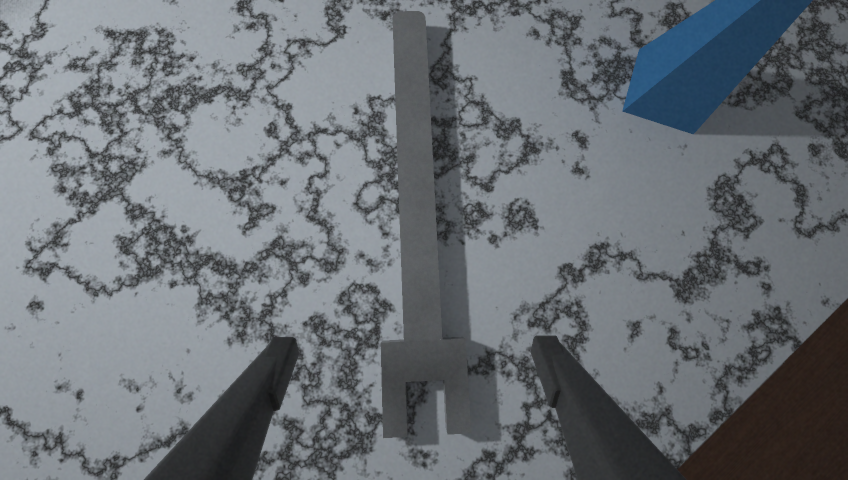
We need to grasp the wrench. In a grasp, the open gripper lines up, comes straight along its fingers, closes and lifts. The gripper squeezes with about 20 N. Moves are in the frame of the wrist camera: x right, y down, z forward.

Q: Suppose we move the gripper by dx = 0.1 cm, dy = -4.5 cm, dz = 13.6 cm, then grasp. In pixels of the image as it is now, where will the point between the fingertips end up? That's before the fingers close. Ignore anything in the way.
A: (421, 225)

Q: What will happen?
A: It's held firmly, and lifts cleanly.
